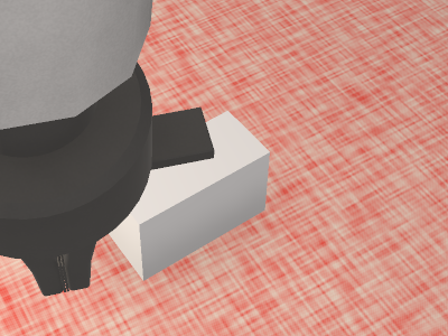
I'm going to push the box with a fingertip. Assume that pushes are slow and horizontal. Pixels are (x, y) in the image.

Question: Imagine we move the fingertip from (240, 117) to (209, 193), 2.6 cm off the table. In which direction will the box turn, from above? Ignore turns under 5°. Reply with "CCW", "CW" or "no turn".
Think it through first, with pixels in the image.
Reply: In the image, it goes mostly down.
The center of mass is at (186, 194).
The push's line passes right of the center of mass.
Pushing down, right of the center of mass, turns it clockwise.
Answer: CW
